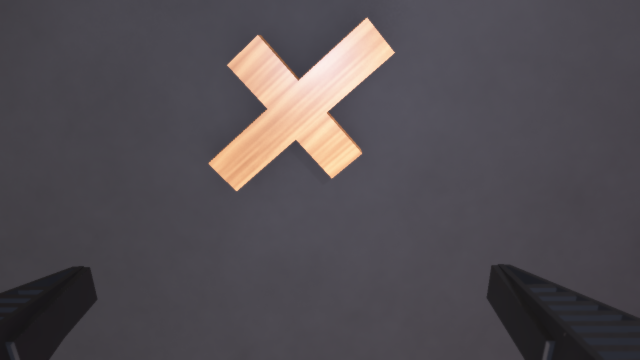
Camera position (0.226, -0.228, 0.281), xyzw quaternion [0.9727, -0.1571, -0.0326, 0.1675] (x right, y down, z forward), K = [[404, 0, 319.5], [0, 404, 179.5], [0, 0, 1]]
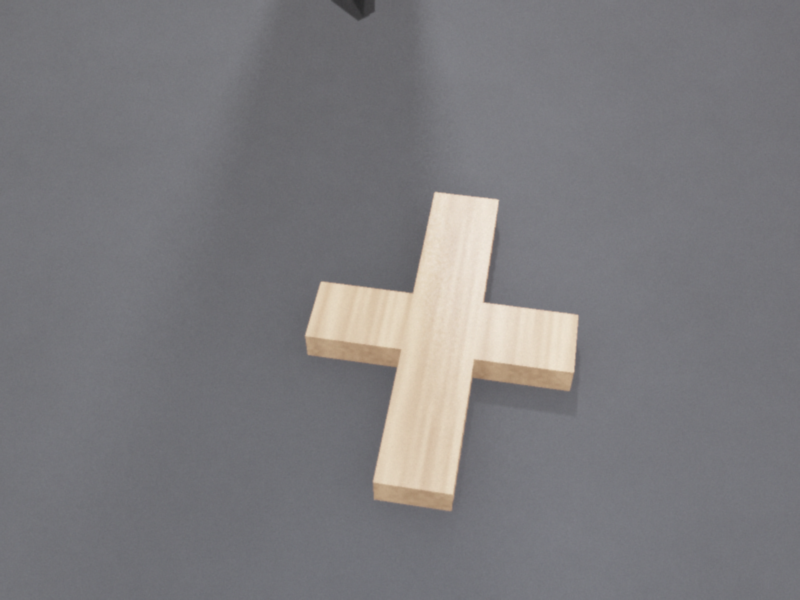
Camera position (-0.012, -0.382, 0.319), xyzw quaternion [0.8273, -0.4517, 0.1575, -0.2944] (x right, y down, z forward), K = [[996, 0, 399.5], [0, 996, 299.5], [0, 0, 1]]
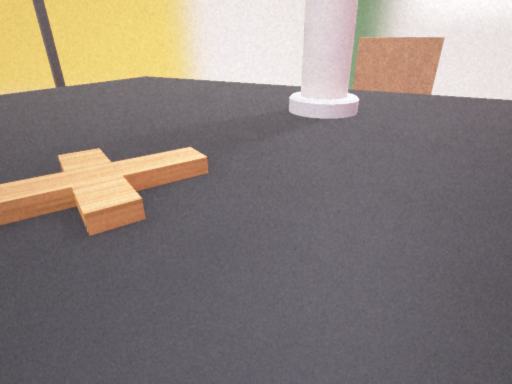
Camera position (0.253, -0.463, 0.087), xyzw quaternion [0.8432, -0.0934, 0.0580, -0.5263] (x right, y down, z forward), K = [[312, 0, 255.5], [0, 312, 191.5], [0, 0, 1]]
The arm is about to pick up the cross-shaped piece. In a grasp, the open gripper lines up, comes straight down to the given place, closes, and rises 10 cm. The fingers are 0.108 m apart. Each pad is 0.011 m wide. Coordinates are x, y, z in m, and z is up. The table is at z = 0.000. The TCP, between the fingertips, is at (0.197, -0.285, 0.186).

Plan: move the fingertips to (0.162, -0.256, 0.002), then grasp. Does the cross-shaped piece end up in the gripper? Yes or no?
No

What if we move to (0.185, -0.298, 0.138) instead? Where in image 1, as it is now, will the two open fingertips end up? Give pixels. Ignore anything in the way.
(148, 246) and (417, 245)

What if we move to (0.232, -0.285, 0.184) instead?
(213, 243) and (614, 241)

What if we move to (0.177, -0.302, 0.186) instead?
(61, 347) and (428, 346)

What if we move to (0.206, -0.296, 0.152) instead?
(182, 246) and (481, 245)
